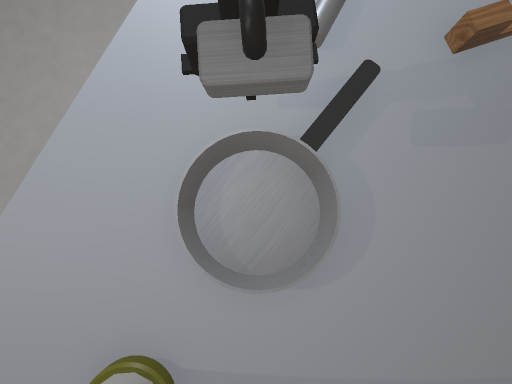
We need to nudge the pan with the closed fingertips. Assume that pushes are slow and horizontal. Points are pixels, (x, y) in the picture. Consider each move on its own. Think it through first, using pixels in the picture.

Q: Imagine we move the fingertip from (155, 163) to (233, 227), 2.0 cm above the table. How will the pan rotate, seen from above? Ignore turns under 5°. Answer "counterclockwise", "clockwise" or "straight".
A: Center of mass: (262, 203)
Looking along the push, its line passes 4.1 cm right of the center of mass.
Pushing on the right turns it counterclockwise.
Answer: counterclockwise

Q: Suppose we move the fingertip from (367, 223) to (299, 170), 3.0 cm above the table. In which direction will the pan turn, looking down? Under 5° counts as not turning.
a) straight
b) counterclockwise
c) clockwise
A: Center of mass: (262, 203)
Looking along the push, its line passes 4.9 cm right of the center of mass.
Pushing on the right turns it counterclockwise.
Answer: b

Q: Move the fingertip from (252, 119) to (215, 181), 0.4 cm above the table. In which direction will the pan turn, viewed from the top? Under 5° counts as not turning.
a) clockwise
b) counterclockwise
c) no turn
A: Center of mass: (262, 203)
Looking along the push, its line passes 5.9 cm right of the center of mass.
Pushing on the right turns it counterclockwise.
Answer: b
